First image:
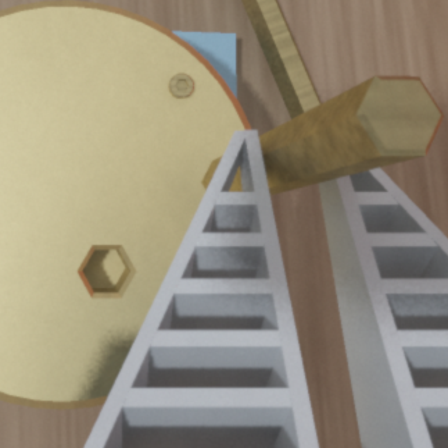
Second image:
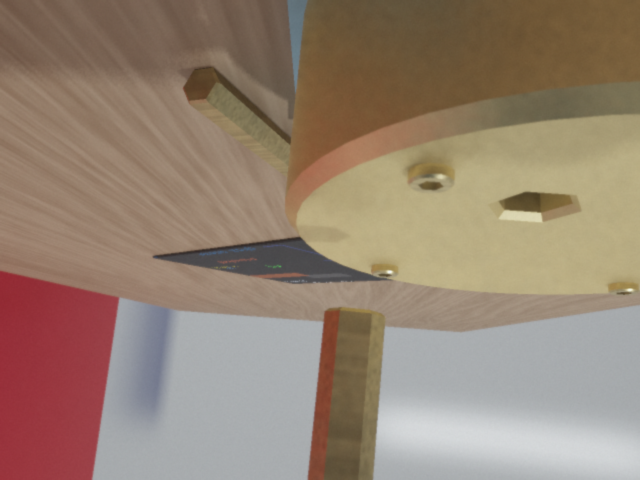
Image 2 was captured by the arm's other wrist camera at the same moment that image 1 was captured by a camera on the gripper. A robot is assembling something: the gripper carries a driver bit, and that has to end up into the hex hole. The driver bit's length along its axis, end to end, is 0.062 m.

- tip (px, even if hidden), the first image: (224, 182)
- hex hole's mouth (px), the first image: (106, 271)
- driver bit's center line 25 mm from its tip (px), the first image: (271, 164)
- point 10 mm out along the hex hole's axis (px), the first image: (111, 275)
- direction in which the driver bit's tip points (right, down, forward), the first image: [-0.12, 0.18, 0.97]
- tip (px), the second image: (355, 310)
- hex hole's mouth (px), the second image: (534, 207)
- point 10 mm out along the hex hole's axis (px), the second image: (537, 293)
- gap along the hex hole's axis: 10.9 mm
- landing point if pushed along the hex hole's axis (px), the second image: (359, 235)
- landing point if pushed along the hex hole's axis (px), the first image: (210, 184)

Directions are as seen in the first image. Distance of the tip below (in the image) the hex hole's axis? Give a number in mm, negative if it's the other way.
-15.5

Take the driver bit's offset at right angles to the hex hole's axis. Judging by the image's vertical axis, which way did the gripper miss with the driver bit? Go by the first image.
Up

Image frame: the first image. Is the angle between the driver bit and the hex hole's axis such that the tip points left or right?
left

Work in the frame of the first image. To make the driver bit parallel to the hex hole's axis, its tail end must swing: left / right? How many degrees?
2° left

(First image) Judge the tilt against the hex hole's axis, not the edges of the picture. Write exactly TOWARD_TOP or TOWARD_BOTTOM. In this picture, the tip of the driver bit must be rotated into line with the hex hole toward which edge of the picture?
TOWARD_TOP

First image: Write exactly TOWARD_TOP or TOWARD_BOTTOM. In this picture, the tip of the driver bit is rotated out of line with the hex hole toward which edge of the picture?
TOWARD_BOTTOM

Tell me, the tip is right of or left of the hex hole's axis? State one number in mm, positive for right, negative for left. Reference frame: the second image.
-21.7

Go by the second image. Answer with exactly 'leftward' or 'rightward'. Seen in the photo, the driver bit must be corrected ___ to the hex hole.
rightward
